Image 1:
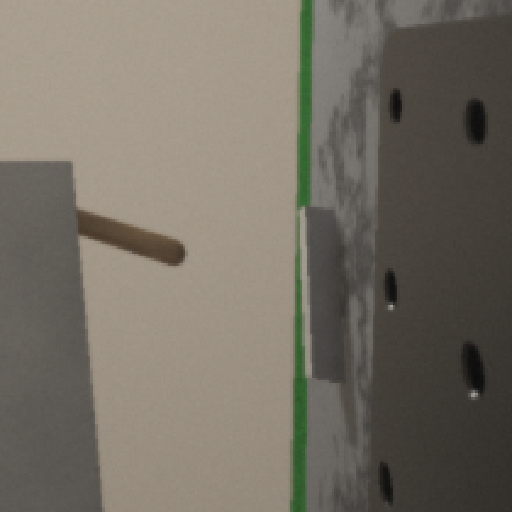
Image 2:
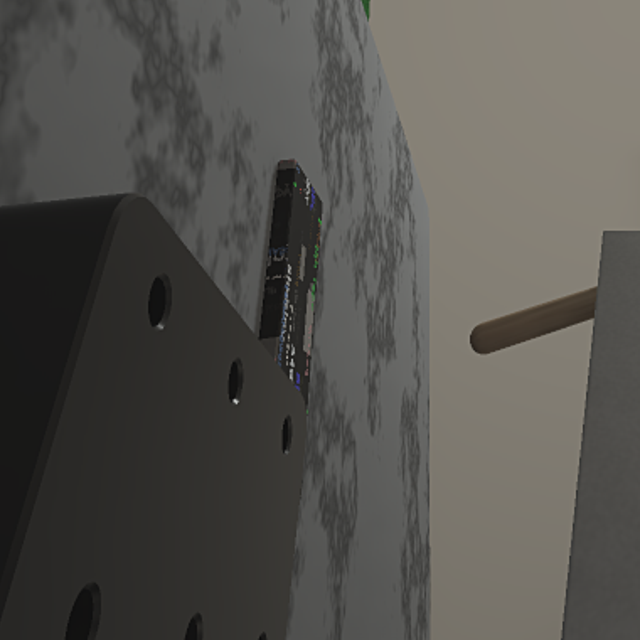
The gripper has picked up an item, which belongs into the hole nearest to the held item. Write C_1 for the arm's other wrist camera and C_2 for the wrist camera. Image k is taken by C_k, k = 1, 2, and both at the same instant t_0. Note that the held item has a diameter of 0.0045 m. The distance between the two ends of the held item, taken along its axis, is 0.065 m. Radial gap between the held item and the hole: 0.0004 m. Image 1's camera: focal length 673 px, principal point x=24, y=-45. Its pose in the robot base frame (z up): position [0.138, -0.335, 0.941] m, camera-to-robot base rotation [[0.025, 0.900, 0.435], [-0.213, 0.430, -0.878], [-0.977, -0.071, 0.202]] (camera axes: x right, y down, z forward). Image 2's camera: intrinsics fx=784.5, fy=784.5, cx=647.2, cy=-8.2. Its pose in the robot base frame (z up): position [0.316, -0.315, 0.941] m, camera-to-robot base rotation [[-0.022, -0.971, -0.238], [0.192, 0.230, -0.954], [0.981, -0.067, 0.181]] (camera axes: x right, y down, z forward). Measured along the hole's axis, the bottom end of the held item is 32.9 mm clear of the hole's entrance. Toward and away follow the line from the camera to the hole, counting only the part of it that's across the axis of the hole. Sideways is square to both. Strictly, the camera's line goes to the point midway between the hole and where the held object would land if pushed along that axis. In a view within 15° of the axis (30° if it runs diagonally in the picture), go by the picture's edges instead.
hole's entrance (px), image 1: x=390, y=288
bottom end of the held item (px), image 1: x=185, y=256
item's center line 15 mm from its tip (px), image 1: x=104, y=229
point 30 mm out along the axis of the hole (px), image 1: x=202, y=259
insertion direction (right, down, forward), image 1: [0.98, 0.07, -0.20]
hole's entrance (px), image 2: x=235, y=381
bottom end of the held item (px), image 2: x=470, y=343
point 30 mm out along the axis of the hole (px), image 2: x=451, y=349
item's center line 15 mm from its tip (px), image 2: x=564, y=312
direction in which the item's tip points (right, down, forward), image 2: [-0.91, 0.15, -0.39]
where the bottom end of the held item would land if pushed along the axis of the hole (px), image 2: x=236, y=377
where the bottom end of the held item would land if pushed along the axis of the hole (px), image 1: x=389, y=288
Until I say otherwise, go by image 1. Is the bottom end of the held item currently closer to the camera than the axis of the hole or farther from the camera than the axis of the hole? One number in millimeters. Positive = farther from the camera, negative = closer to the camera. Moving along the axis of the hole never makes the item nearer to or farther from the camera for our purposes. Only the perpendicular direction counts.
+0.6
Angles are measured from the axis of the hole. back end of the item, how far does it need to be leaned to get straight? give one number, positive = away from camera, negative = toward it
-10°
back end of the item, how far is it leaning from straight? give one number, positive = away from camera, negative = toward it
+10°
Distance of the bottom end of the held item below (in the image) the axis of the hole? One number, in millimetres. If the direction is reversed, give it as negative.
0.0
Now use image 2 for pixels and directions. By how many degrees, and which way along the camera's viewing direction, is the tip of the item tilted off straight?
10° toward the camera
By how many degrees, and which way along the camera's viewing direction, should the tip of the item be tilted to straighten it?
10° away from the camera
